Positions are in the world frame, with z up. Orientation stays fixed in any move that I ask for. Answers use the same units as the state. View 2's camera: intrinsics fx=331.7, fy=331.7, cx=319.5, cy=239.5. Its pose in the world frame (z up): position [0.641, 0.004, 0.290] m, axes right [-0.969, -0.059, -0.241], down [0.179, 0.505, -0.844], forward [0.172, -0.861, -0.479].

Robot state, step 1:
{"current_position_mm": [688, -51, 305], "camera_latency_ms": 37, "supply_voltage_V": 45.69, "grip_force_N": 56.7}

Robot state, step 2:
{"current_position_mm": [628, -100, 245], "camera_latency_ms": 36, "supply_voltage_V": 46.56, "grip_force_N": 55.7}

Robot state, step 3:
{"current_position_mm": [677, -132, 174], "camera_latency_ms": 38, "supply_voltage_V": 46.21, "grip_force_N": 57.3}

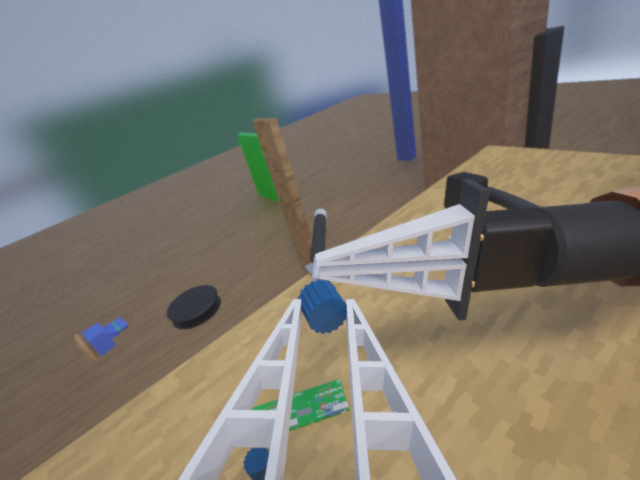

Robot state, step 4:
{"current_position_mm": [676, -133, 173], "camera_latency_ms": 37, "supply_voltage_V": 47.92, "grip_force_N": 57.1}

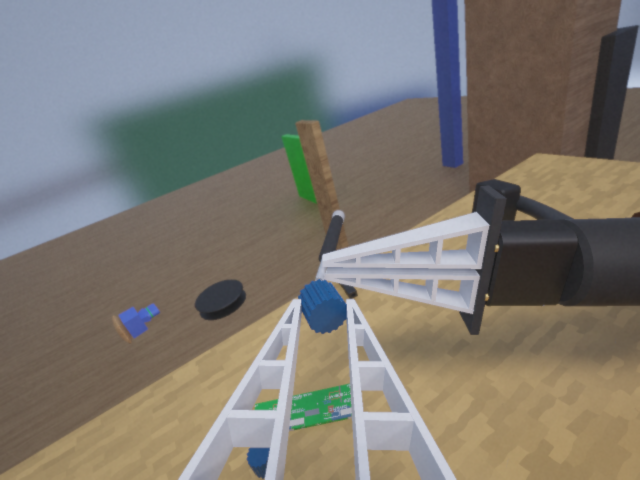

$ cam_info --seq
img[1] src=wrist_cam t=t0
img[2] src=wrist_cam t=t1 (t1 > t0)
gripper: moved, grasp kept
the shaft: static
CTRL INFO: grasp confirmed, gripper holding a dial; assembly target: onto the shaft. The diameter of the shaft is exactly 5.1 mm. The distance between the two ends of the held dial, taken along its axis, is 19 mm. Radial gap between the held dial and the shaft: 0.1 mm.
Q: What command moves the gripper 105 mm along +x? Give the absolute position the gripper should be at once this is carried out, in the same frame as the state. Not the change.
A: [781, -133, 173]
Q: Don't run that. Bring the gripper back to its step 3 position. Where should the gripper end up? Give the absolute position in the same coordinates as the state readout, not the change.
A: [677, -132, 174]
